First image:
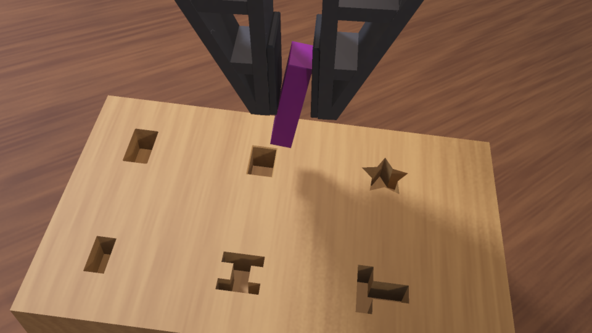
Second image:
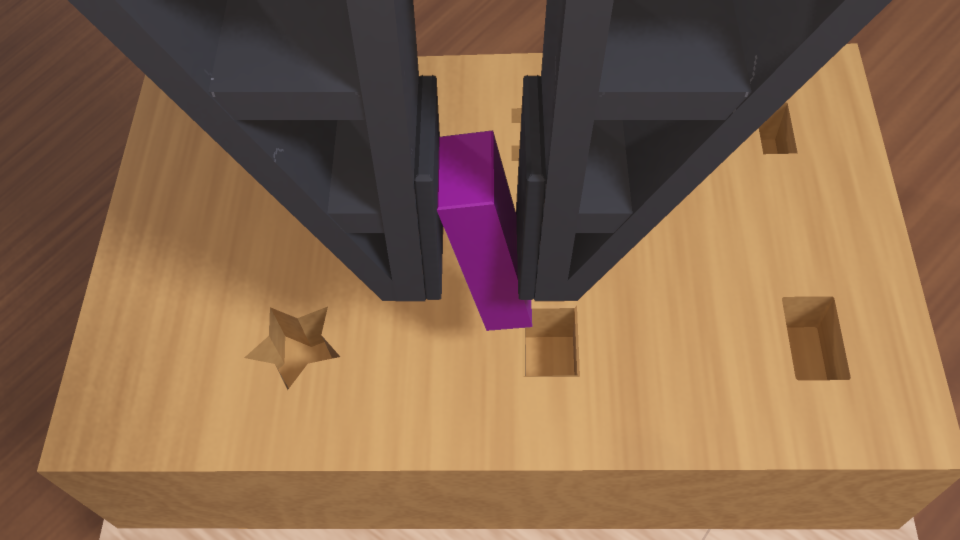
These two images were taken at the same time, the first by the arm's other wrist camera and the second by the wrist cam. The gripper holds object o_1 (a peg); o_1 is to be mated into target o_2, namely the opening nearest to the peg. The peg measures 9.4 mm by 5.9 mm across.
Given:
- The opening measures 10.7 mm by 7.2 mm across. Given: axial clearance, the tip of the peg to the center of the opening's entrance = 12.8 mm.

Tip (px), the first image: [282, 134]
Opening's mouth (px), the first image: [262, 161]
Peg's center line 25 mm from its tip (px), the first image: [299, 67]
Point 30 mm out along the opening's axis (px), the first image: [263, 87]
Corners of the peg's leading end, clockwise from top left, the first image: [273, 120], [294, 124], [290, 148], [269, 144]
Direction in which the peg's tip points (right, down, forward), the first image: [-0.19, 0.62, 0.76]
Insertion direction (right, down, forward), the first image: [-0.06, 0.62, 0.78]
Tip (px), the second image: [508, 297]
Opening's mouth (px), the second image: [550, 340]
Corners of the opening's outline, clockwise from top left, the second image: [524, 307], [574, 306], [577, 374], [525, 374]
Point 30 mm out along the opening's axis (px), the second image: [552, 221]
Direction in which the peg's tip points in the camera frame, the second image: [0.18, 0.49, 0.85]
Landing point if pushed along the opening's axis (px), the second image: [511, 341]
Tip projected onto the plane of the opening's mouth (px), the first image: [280, 162]
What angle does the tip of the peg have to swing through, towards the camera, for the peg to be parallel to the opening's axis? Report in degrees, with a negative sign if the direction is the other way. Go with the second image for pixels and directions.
1.6
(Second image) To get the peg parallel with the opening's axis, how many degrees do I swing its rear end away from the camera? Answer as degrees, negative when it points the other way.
1.6
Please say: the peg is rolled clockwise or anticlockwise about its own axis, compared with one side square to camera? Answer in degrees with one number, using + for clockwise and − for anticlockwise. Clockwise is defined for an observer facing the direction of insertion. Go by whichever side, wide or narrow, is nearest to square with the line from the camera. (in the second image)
15.4
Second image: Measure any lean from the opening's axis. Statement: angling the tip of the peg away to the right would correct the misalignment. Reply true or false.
false
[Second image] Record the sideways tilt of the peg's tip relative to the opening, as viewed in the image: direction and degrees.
Right, 7.1°
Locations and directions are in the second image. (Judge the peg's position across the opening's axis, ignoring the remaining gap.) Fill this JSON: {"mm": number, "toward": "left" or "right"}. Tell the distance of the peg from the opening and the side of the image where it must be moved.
{"mm": 5.5, "toward": "right"}
